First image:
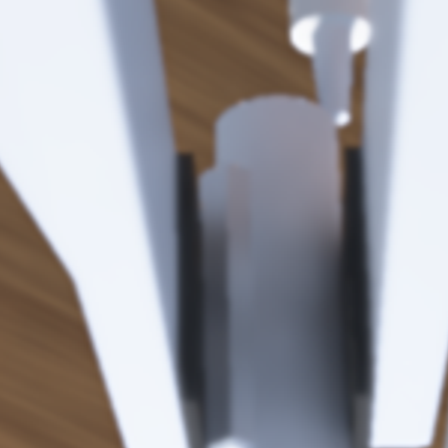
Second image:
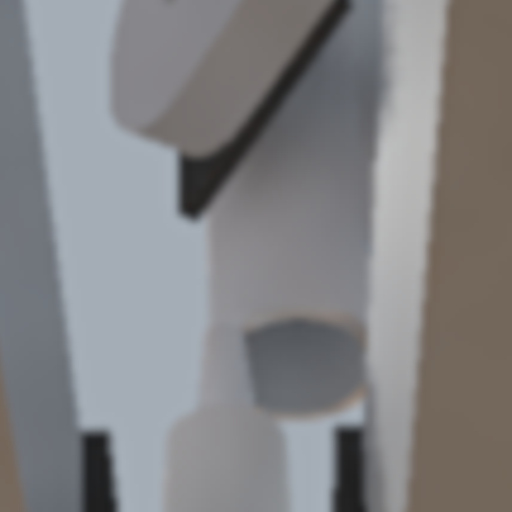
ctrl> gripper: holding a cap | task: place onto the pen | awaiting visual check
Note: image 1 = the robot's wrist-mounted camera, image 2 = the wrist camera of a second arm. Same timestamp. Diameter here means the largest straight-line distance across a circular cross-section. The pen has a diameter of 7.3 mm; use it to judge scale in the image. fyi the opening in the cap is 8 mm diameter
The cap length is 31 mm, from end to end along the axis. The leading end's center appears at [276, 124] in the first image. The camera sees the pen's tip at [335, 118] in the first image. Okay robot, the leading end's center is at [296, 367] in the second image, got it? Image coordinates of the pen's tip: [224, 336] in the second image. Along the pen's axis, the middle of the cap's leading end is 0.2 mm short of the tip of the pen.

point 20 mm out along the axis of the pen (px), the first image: [345, 341]
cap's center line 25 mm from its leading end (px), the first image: [285, 406]
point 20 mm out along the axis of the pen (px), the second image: [219, 90]
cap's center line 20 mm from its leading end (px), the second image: [287, 122]
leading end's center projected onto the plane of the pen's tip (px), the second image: [296, 369]
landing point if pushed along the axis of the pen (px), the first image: [275, 123]
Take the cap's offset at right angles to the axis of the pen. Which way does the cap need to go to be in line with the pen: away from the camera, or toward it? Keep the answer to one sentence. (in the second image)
It needs to go toward the camera.
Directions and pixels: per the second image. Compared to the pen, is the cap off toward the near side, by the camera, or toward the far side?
Toward the far side, 2.9 mm.
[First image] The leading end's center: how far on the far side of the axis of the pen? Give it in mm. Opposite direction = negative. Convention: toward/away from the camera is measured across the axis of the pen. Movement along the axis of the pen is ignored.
0.5
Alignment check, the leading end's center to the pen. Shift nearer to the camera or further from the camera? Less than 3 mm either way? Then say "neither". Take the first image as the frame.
neither
